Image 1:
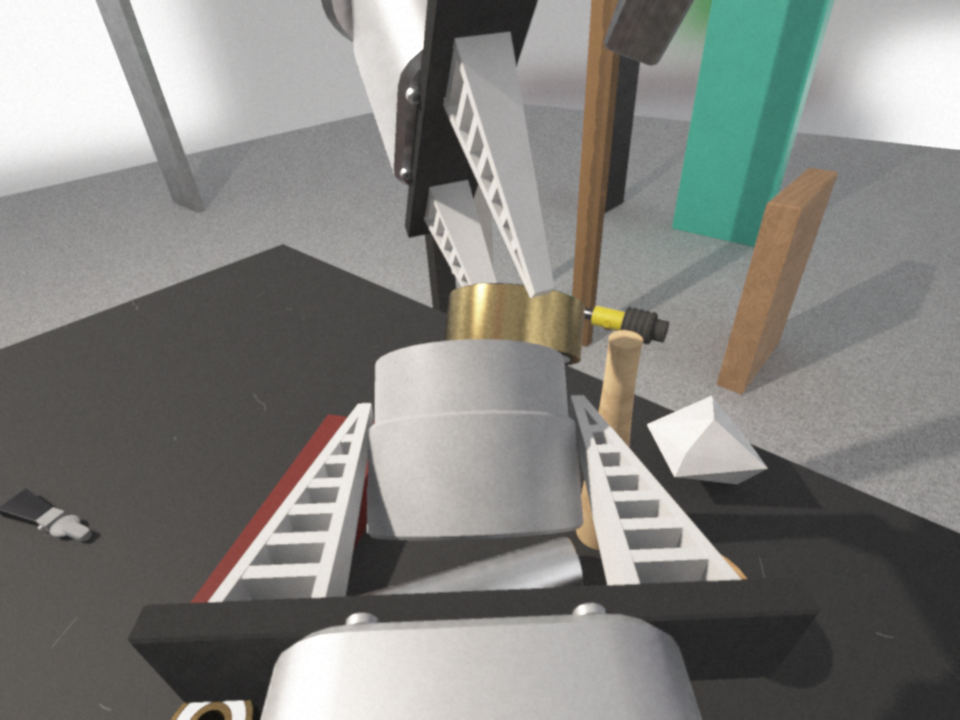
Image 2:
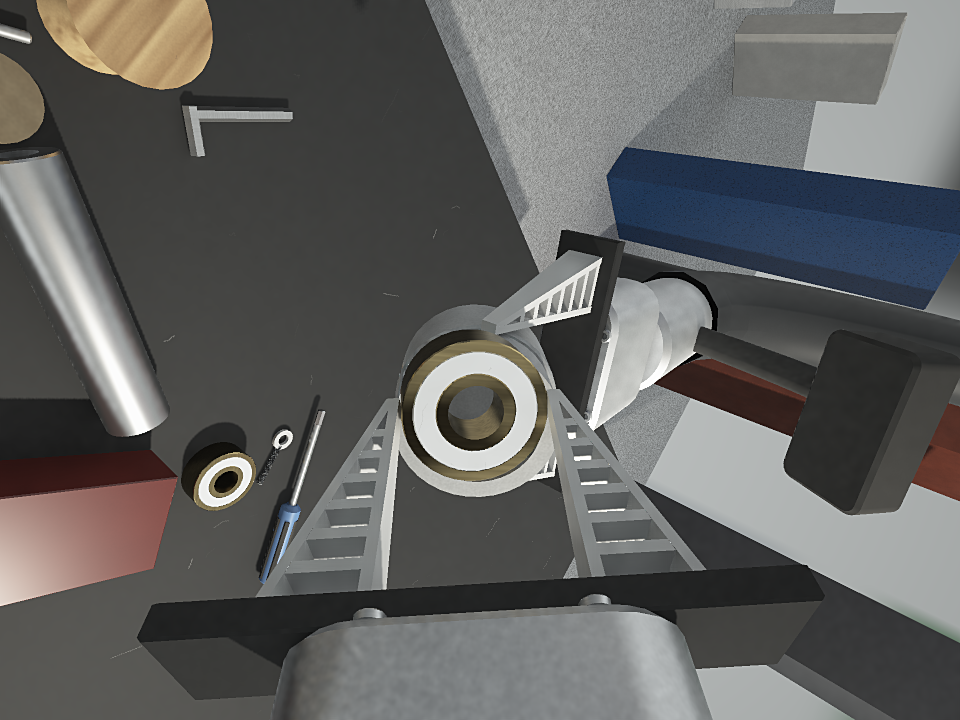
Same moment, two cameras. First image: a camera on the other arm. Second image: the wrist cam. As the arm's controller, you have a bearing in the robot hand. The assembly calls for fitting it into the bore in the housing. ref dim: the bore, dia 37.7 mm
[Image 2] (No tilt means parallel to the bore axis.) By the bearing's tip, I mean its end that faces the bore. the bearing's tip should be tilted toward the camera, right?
yes

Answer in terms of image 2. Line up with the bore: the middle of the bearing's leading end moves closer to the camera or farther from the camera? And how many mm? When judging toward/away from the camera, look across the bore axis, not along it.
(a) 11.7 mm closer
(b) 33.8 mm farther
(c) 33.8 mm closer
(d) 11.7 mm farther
d

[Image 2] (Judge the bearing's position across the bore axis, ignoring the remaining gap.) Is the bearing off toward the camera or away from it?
toward
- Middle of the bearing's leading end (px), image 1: (511, 355)
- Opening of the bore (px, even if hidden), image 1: (470, 365)
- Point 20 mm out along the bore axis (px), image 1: (467, 294)
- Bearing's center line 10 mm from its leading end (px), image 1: (514, 319)
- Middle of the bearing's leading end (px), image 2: (468, 395)
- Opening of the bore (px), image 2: (477, 426)
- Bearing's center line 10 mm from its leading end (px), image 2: (473, 407)
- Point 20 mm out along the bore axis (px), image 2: (479, 464)
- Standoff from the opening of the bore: 3.5 mm
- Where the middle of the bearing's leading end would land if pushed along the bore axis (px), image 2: (468, 390)
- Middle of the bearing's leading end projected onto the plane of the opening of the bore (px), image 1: (511, 367)
